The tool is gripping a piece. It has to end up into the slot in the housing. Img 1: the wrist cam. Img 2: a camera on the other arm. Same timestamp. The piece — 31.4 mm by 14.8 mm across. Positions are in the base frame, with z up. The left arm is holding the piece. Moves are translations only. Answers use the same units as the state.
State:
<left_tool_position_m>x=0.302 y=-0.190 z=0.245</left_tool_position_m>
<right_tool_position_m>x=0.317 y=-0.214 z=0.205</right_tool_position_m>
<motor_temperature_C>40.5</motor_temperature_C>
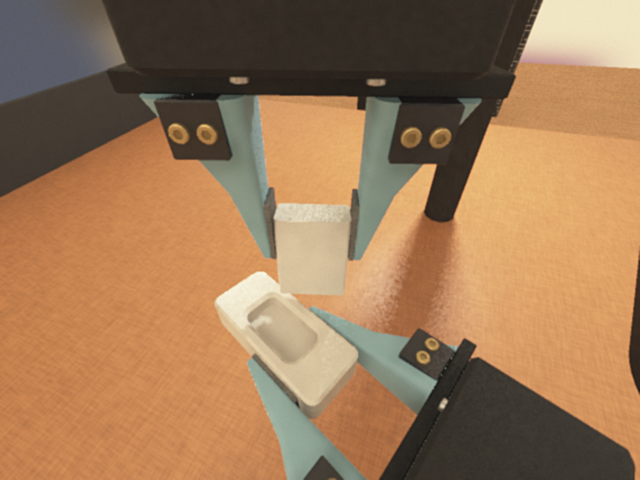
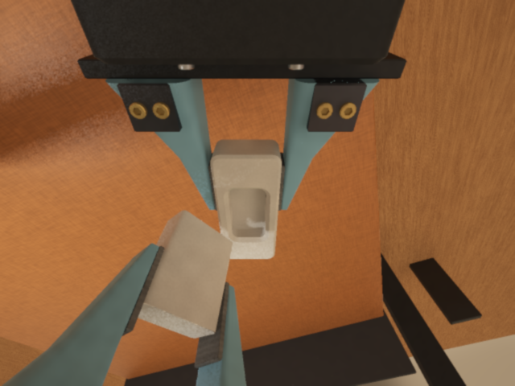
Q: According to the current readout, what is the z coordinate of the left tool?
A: 0.245 m
